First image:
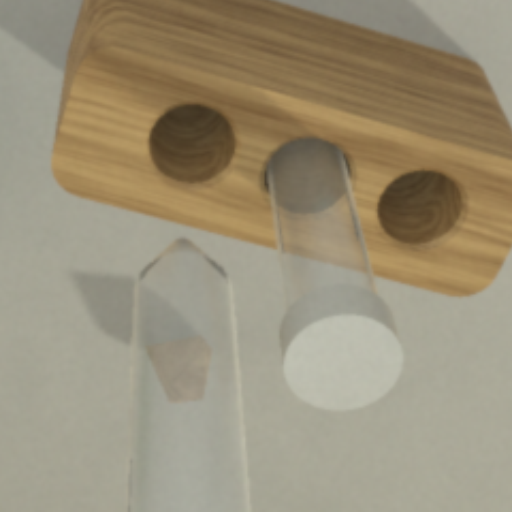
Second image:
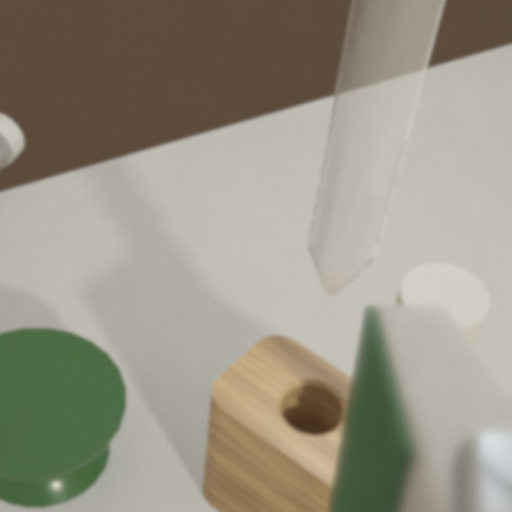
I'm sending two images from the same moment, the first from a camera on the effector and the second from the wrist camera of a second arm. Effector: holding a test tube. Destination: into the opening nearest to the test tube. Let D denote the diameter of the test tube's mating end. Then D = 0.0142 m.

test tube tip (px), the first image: (182, 248)
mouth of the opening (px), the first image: (192, 147)
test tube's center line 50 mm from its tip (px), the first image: (187, 469)
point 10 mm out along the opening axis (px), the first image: (193, 174)
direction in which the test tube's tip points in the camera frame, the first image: [-0.01, -0.56, 0.83]
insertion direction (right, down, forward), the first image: [-0.01, -0.56, 0.83]
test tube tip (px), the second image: (332, 289)
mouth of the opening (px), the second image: (312, 407)
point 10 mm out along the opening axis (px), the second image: (318, 381)
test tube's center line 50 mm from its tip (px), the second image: (378, 85)
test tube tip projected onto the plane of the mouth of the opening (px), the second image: (307, 396)
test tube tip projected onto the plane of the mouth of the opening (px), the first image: (179, 134)
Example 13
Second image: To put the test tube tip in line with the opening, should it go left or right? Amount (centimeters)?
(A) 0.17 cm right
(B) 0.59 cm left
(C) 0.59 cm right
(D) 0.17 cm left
A
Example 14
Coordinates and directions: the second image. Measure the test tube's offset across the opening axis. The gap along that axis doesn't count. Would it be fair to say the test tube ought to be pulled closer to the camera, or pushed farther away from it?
pulled
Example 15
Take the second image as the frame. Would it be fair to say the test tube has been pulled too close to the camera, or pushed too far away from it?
pushed
